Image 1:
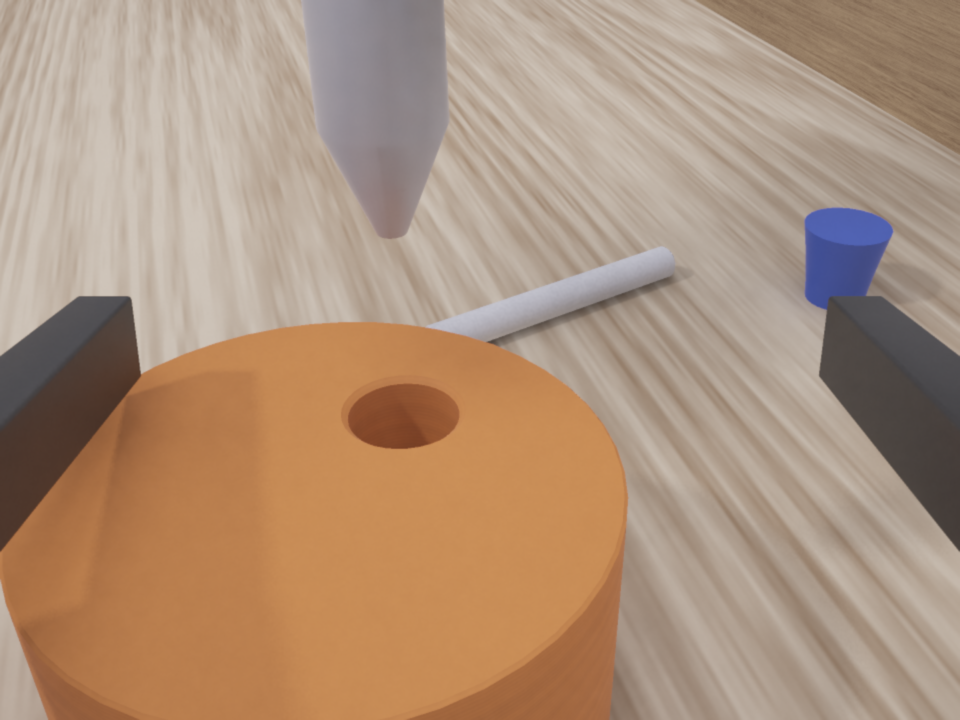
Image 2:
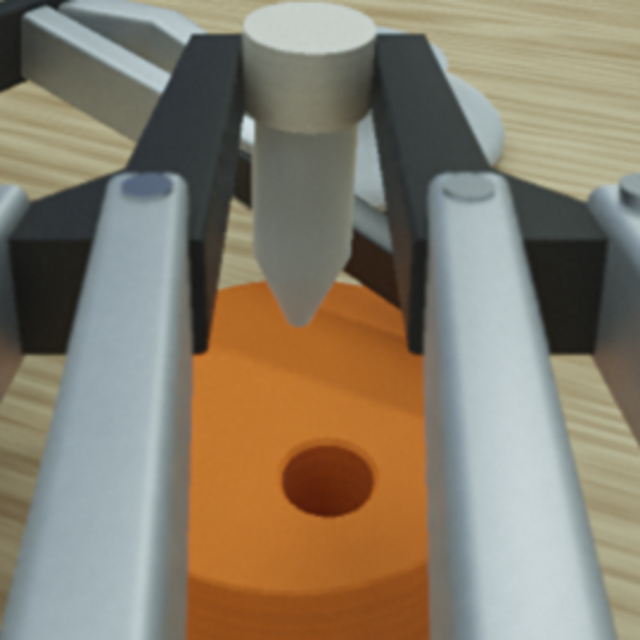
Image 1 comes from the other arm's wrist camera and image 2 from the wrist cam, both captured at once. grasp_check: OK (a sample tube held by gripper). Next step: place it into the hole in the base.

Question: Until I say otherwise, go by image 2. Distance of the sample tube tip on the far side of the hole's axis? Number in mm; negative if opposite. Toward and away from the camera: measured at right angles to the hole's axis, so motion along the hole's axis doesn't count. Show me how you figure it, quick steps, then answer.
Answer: Image 2: tip at [298, 319], hole at [327, 476]
Image 1: tip at [392, 232], hole at [403, 410]
Let g be the gap along the axis, d the offset away from image 2's camera, and s the offset to the right in image 2
s ≈ -4.6 mm
In image 2 it looks 22.1 mm out along the axis: 0.69 g + 0.73 d + 0.01 s = 22.1
In image 1 it looks 20.4 mm out along the axis: 0.81 g - 0.31 d + 0.5 s = 20.4
Solving: g = 29.1 mm, d = 2.8 mm
So: 2.8
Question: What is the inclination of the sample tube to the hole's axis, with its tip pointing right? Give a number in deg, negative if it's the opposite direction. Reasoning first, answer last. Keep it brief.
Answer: Tip at [298, 319]
30 mm back along its center line: [305, 145]
If it were straight, that would be at [297, 145]
The difference has a component of 7.7 px right
At about 7.26 px/mm, that's 7.7 / 7.26 = 1.1 mm
Its tail end leans asin(1.1 / 30) = 2° that way, so its tip points left
So: -2
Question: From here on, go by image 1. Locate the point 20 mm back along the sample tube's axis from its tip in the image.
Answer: [377, 56]
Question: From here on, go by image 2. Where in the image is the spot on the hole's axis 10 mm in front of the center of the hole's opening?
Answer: [328, 429]
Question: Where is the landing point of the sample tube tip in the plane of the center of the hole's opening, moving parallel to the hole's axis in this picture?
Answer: [299, 462]
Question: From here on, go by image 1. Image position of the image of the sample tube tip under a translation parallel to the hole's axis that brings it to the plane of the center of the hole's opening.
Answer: [404, 435]
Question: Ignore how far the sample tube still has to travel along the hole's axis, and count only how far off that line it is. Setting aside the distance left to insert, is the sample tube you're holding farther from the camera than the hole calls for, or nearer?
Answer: Nearer
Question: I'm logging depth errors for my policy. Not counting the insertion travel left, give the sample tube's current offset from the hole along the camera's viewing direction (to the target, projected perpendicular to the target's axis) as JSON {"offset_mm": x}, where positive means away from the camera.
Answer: {"offset_mm": -5.5}
